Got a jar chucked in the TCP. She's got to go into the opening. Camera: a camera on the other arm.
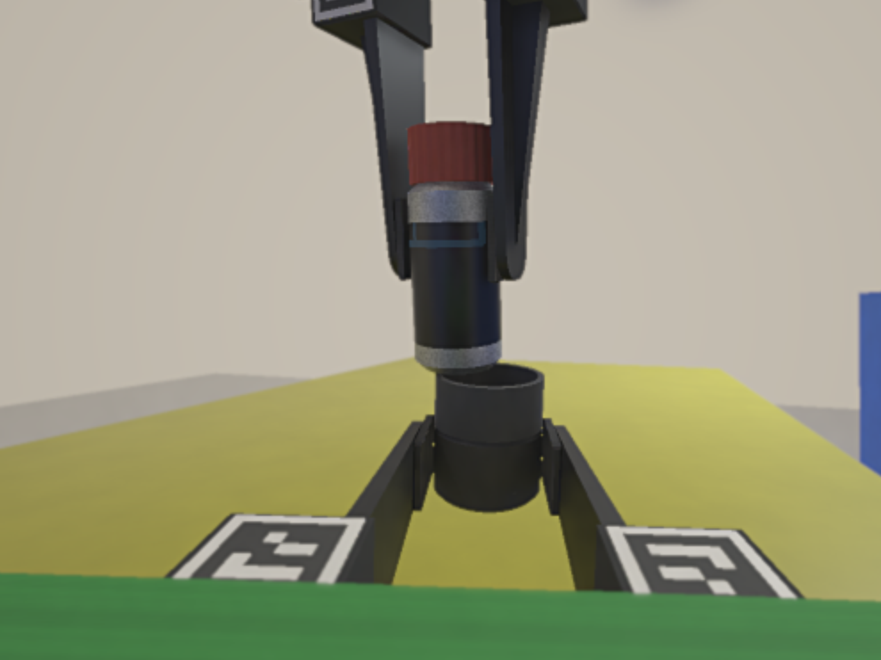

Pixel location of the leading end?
(459, 364)
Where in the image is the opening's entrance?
(489, 373)
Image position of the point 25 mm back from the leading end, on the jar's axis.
(455, 260)
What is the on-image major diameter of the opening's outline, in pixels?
97
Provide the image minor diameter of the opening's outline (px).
23
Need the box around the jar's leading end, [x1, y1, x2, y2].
[424, 355, 493, 374]
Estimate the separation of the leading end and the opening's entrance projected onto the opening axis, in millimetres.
1.0
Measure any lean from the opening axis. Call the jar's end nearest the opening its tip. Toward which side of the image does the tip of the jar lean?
Right
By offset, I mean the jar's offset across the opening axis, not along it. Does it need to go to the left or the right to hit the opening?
right
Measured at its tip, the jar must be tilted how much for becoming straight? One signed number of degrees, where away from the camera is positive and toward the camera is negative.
-3.3°
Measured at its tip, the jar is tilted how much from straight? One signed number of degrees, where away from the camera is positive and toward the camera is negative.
+3.3°
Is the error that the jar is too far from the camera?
Yes
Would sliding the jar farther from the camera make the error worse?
Yes
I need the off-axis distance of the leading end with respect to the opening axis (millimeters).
8.7
